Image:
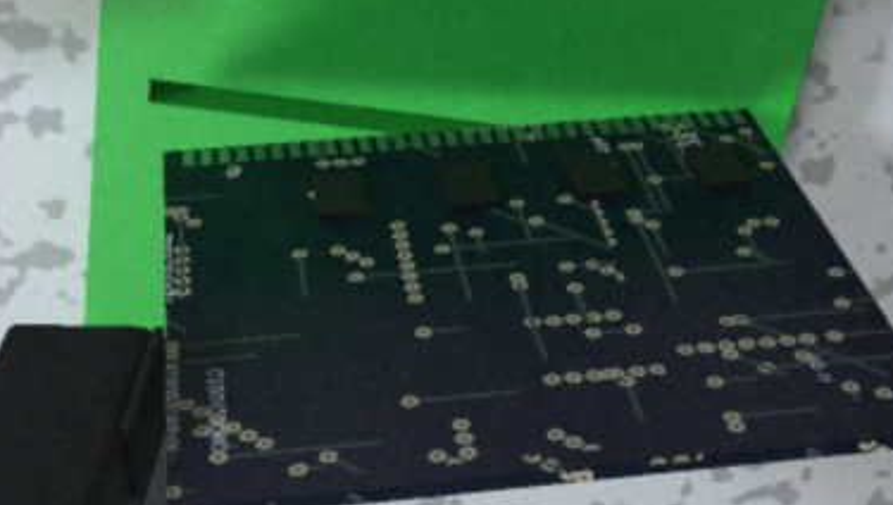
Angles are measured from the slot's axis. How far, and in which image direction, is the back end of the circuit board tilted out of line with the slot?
7.1° to the right

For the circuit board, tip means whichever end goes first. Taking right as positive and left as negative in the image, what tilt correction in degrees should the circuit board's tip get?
7.1°

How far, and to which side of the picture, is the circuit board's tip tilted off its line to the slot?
7.1° to the left

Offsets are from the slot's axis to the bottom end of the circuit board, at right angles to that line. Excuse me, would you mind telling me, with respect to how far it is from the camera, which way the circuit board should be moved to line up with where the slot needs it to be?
Farther from the camera

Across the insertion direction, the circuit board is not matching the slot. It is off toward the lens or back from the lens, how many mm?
Toward the lens, 2 mm.

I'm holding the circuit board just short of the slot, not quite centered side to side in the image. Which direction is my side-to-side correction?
Leftward.

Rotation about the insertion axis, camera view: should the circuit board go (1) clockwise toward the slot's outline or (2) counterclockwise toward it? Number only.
1
